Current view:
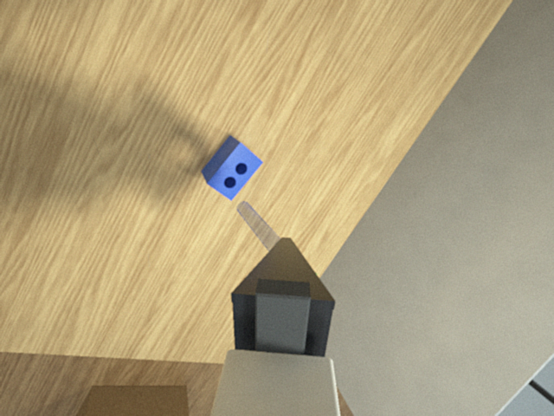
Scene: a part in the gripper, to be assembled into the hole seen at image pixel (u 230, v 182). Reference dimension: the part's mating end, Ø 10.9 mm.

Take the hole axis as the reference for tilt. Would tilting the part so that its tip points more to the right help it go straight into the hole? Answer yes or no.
yes
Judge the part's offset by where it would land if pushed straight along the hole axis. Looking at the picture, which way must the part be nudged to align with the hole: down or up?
Down
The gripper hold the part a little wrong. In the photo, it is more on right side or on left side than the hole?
Left side
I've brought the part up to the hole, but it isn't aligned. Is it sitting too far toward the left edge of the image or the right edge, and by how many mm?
The left edge, 9.5 mm
